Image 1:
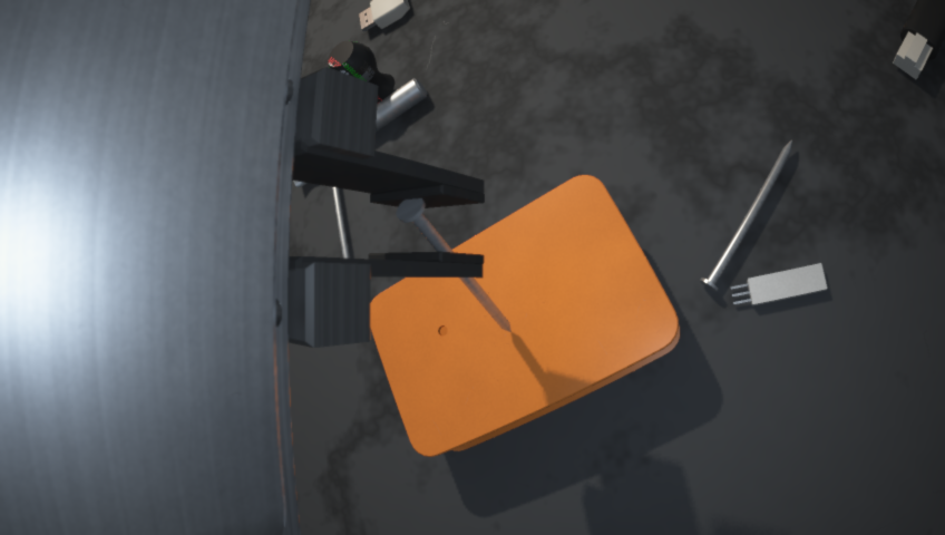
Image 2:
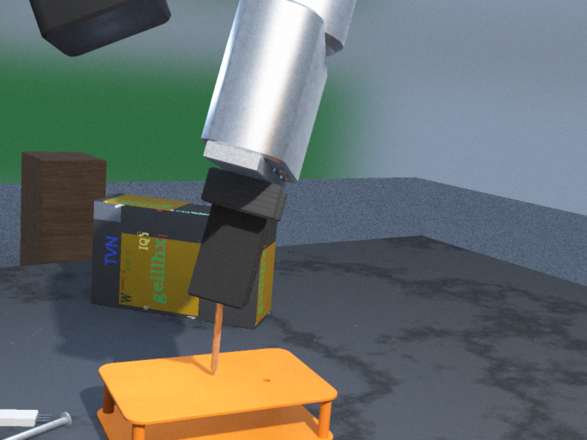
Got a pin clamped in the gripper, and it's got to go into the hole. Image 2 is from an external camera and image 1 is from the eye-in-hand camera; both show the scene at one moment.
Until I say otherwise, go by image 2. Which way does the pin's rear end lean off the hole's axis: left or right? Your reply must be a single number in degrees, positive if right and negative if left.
2
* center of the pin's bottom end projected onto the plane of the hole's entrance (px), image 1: (511, 331)
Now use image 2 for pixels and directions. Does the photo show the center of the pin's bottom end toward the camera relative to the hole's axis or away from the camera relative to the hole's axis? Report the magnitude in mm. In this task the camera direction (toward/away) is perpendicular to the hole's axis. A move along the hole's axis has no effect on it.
away, 2 mm
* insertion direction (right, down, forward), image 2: [-0.08, 0.98, 0.19]
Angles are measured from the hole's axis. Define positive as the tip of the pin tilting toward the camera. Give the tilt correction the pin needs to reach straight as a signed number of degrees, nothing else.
20
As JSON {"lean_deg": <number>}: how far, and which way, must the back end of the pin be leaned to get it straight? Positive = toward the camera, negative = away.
{"lean_deg": -20}
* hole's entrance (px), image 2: (266, 380)
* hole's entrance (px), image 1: (442, 330)
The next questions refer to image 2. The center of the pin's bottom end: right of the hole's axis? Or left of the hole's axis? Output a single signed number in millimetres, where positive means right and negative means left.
-24
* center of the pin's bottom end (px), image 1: (510, 331)
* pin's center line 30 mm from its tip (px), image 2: (218, 323)
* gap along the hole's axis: 0 mm
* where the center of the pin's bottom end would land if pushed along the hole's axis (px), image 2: (213, 375)
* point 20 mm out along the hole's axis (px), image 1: (411, 322)
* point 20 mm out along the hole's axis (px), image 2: (269, 338)
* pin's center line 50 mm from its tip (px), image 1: (433, 237)
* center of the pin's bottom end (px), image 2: (213, 375)
